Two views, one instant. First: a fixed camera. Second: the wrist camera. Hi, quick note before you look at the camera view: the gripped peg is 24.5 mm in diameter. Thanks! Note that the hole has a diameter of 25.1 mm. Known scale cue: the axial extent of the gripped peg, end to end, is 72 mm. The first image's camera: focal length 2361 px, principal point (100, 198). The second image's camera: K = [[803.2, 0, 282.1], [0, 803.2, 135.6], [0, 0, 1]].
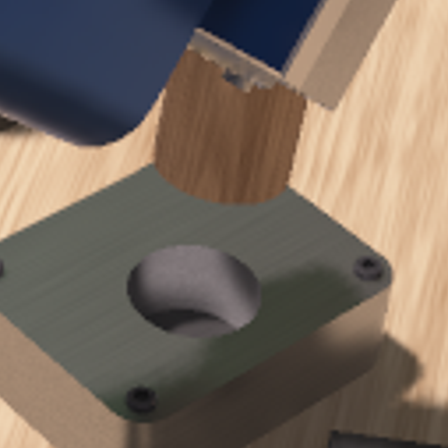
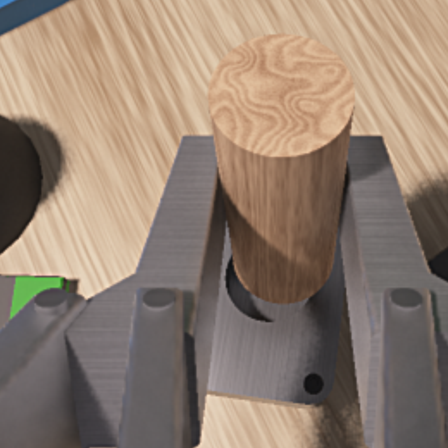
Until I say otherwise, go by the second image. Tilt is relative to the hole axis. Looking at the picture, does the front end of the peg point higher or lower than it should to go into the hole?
lower
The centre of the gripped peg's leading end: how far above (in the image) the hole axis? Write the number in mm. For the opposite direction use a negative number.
-1.7
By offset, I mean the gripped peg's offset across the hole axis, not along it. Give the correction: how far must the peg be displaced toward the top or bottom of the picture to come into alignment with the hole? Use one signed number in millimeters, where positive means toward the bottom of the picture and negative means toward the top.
-1.7 mm
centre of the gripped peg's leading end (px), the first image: (221, 165)
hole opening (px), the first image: (194, 290)
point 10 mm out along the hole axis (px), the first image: (198, 249)
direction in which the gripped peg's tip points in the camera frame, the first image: [-0.15, 0.82, 0.55]
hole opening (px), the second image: (269, 277)
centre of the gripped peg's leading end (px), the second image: (283, 255)
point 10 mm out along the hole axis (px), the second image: (268, 269)
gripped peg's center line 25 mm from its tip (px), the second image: (282, 212)
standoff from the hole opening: 33.1 mm
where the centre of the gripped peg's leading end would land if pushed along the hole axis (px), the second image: (283, 282)
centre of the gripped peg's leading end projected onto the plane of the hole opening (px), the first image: (204, 305)
